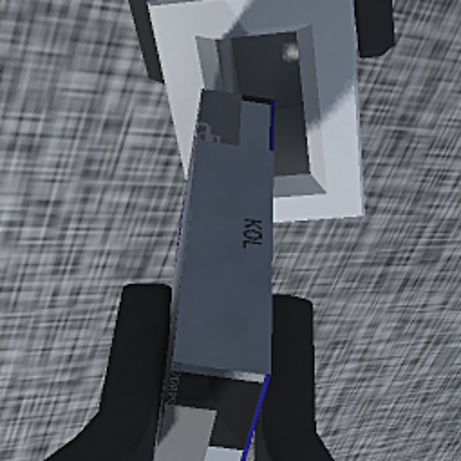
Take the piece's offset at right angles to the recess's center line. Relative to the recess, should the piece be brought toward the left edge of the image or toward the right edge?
It should be brought toward the right edge.

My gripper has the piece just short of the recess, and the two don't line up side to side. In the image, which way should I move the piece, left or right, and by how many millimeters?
Right, 4.8 mm

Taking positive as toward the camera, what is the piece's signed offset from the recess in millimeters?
-3.5 mm

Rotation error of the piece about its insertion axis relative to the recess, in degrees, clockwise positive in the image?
+17

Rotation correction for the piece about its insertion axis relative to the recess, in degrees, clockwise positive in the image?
-17

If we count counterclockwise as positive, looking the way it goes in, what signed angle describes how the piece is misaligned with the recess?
-17°

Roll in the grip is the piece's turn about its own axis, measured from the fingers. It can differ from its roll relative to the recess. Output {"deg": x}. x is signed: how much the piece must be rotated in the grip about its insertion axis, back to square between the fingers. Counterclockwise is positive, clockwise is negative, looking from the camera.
{"deg": 5}
